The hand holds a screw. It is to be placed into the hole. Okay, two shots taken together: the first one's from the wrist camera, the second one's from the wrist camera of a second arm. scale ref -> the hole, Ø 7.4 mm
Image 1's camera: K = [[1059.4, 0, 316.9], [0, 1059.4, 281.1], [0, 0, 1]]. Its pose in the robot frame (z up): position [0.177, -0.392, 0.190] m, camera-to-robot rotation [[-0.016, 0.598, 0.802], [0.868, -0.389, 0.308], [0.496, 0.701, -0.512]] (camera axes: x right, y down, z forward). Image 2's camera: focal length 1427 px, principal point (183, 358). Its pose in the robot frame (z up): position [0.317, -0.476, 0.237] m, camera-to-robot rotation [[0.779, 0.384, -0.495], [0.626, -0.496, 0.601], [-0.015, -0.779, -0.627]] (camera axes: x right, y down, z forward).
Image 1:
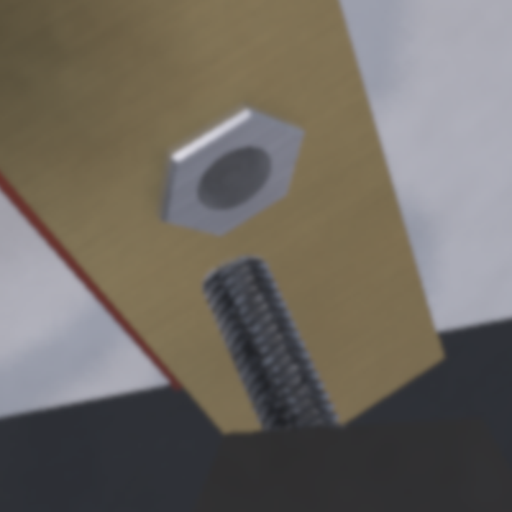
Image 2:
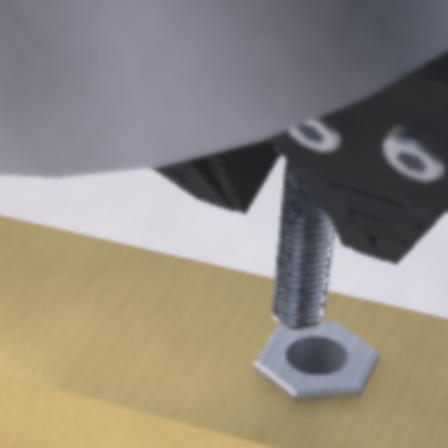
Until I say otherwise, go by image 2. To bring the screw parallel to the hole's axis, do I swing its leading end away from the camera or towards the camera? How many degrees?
9° towards
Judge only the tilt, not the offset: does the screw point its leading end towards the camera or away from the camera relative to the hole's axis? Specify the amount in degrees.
9° away
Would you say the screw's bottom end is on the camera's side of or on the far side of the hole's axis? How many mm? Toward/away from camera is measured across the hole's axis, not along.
4 mm to the camera's side
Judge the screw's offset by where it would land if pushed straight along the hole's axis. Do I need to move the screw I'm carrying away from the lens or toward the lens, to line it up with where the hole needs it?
I need to move it away from the lens.
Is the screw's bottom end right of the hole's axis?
No
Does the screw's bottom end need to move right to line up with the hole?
Yes
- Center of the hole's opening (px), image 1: (235, 179)
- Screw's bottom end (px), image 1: (233, 274)
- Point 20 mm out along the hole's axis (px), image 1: (350, 344)
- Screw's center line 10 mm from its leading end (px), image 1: (279, 377)
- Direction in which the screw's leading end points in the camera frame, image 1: [-0.40, -0.81, 0.44]
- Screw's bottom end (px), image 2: (297, 313)
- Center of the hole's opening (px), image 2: (316, 355)
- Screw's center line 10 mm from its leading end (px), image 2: (305, 248)
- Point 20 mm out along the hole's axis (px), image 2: (324, 211)
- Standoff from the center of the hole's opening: 9 mm
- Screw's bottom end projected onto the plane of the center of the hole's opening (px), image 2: (294, 377)
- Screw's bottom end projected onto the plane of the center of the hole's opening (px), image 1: (185, 201)
